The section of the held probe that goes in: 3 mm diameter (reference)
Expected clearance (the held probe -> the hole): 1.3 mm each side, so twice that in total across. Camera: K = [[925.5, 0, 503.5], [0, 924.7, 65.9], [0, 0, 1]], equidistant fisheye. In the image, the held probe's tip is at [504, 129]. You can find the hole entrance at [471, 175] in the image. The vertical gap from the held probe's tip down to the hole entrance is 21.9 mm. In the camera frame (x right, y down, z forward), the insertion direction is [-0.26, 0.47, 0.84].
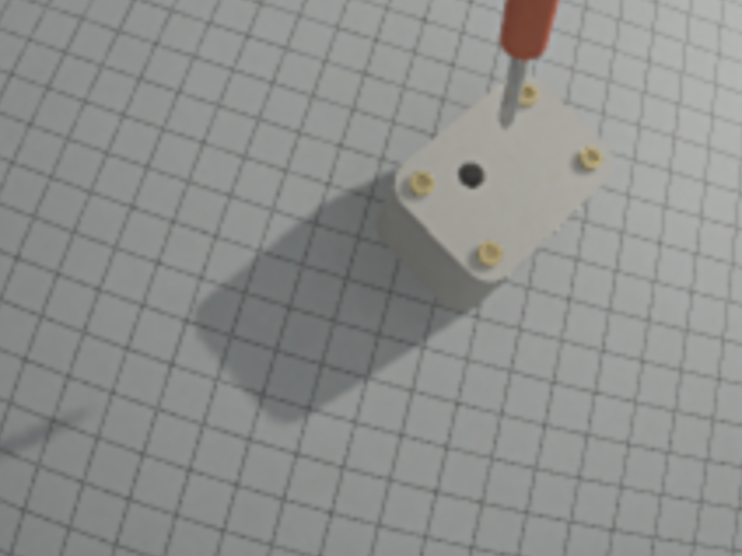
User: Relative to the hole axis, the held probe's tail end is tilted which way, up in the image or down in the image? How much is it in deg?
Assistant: up, 2°
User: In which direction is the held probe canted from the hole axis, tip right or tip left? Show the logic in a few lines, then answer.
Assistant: Tip at [504, 129]
30 mm back along its center line: [523, 38]
If it were straight, that would be at [556, 46]
The difference has a component of 32.4 px left
At about 6.46 px/mm, that's 32.4 / 6.46 = 5.0 mm
Its tail end leans asin(5.0 / 30) = 10° that way, so its tip points right
So: right
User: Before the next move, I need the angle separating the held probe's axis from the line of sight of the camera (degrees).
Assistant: 28°
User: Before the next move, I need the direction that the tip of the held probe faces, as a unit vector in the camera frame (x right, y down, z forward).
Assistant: [-0.10, 0.51, 0.85]
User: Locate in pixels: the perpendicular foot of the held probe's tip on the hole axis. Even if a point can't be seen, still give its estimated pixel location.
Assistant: [500, 129]
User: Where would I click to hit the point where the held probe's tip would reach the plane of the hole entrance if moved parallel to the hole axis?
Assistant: [475, 175]
